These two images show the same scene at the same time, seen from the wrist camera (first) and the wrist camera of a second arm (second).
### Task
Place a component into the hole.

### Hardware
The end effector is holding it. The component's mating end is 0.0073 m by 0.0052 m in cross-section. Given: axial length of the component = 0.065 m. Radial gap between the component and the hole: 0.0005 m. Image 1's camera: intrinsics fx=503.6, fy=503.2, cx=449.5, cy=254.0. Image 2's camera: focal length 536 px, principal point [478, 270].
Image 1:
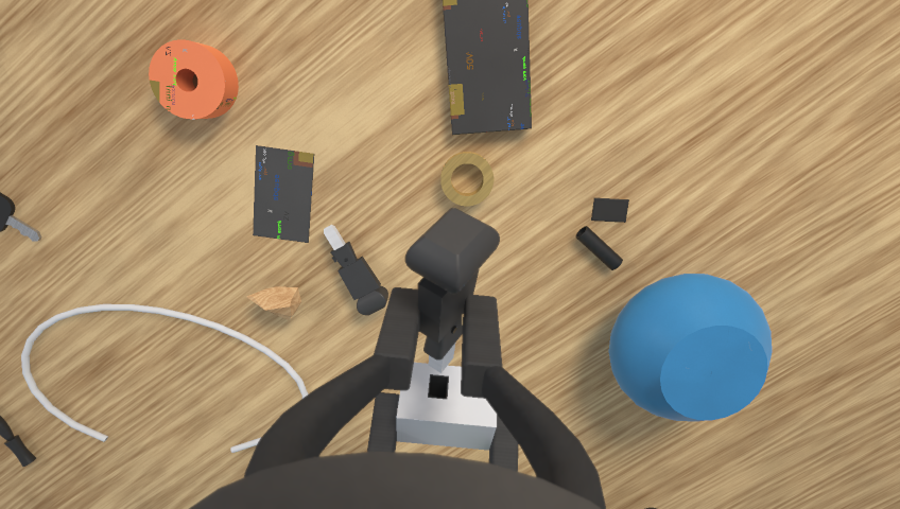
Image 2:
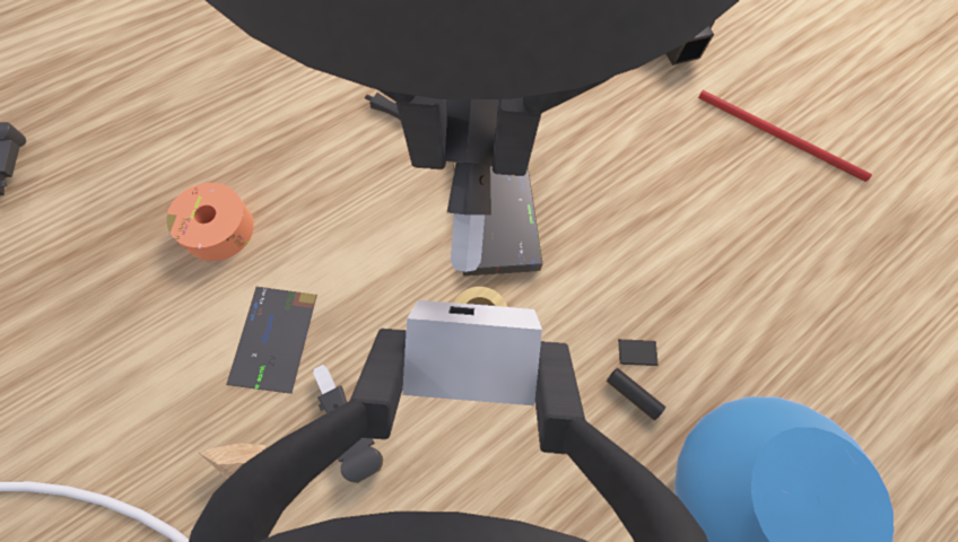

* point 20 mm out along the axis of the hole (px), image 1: [441, 357]
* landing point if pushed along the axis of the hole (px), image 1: [438, 380]
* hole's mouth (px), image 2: [461, 310]
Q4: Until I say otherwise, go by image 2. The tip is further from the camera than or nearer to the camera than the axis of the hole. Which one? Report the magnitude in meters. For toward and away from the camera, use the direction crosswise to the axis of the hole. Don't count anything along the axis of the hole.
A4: further, 0.002 m
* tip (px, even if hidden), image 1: [440, 364]
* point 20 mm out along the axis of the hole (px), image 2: [467, 237]
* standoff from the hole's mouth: 0.011 m
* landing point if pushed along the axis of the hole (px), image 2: [462, 308]
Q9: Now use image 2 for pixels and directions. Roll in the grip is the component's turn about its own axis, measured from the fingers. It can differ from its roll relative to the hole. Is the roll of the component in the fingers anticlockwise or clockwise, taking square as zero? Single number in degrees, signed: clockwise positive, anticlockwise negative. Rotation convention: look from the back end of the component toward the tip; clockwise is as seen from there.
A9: 30
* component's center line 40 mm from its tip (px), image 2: [477, 119]
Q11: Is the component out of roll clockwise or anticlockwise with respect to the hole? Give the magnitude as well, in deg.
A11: clockwise, 30 degrees
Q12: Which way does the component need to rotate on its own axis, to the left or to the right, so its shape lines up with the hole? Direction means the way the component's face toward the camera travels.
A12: right
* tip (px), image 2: [465, 269]
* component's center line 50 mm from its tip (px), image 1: [451, 269]
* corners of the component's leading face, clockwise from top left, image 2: [454, 269], [464, 267], [475, 269], [465, 271]
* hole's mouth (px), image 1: [438, 386]
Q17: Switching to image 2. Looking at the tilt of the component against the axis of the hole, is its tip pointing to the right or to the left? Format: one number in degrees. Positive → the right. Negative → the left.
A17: 0
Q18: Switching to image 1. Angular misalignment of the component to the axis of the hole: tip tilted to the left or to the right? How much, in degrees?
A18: 0 degrees
